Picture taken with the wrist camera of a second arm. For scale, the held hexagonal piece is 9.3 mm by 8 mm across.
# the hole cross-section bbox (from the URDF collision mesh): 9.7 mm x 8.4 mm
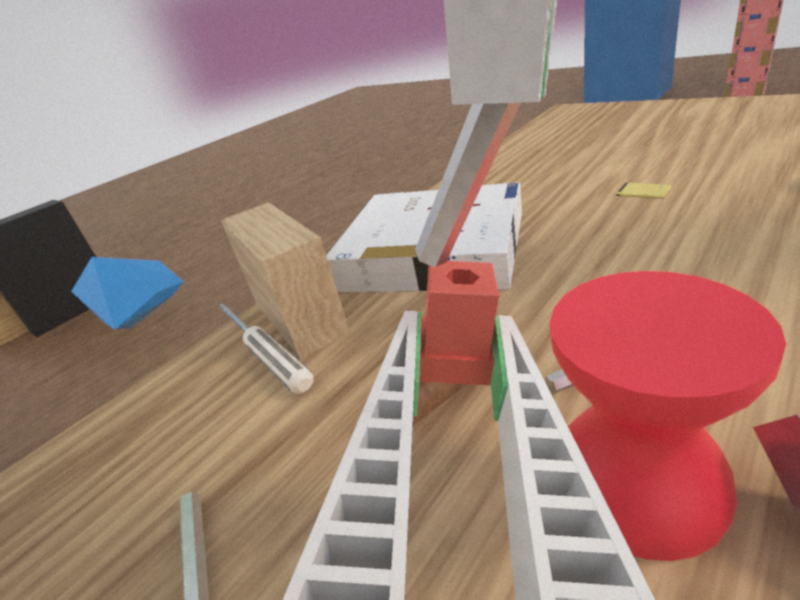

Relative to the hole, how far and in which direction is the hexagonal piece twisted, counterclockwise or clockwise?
It's twisted 13° clockwise.
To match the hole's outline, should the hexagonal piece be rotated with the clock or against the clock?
against
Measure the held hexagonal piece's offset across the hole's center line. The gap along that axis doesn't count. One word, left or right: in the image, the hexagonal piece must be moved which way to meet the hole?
right
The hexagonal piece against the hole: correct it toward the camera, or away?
away
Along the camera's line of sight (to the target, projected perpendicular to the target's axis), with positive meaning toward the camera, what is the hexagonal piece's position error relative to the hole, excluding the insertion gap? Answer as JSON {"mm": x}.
{"mm": 3.3}
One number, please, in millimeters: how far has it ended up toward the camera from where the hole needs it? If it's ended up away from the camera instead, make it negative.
+3.3 mm
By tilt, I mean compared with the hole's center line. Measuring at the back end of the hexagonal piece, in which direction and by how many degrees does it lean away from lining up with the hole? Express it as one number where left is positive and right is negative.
-16°
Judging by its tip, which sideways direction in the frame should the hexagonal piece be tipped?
Right
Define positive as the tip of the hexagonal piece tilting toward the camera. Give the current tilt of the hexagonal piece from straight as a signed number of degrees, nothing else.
-8
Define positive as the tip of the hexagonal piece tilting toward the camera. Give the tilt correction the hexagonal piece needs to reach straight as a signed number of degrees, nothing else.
8
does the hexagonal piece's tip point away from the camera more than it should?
yes
